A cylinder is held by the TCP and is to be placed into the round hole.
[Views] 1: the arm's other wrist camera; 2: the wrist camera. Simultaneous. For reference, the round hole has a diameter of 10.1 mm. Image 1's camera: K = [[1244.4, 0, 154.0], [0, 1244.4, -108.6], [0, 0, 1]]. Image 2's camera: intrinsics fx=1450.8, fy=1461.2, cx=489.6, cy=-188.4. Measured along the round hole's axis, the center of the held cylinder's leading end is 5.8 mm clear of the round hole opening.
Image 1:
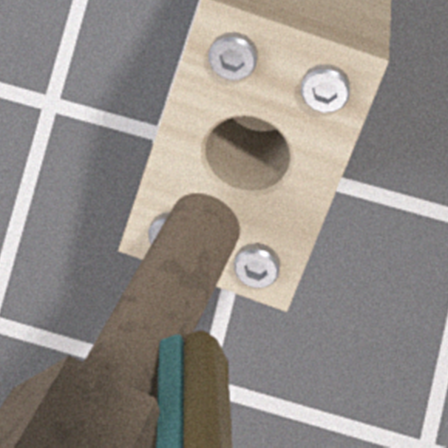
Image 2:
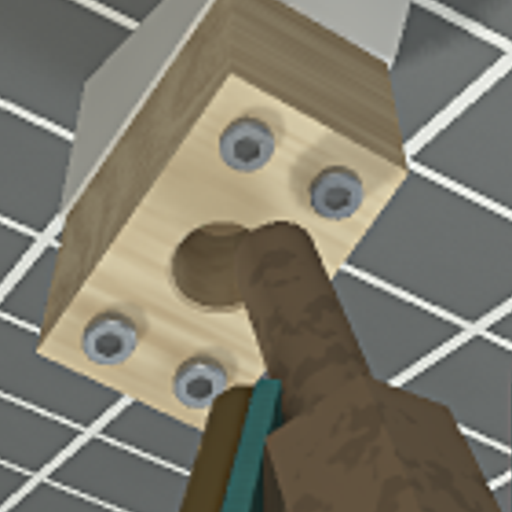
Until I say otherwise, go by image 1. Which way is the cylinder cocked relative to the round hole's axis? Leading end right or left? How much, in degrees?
9° right

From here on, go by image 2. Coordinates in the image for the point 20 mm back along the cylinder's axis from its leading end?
(321, 380)

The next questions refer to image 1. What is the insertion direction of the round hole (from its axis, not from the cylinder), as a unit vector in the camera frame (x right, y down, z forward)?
[0.19, -0.34, 0.92]

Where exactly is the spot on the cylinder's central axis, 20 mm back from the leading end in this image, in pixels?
(141, 344)

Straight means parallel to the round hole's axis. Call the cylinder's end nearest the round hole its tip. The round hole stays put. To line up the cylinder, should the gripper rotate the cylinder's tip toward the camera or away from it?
Rotate the tip 6° away from the camera.

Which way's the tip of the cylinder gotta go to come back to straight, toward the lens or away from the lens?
Away

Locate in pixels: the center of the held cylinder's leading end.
(205, 223)

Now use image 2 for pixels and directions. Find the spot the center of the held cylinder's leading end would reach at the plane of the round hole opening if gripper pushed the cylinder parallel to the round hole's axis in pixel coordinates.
(273, 227)

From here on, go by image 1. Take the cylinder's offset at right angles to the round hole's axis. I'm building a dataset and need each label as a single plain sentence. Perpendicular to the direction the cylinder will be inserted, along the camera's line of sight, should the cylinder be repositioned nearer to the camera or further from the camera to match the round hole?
It should be repositioned nearer to the camera.

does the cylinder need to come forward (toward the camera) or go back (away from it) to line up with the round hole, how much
forward, 6.5 mm

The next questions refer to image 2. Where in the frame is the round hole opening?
(220, 267)

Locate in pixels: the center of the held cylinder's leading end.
(274, 258)

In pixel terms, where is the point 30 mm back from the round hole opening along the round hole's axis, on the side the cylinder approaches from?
(214, 470)

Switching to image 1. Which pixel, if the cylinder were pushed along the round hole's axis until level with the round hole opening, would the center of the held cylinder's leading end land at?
(213, 195)

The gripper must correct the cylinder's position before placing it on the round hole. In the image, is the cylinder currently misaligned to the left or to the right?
To the left

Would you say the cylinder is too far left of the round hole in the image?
Yes

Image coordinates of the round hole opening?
(247, 156)

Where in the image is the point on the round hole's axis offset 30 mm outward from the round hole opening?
(208, 324)

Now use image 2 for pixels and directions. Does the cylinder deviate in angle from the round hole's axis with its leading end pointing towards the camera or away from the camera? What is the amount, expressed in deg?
1° away
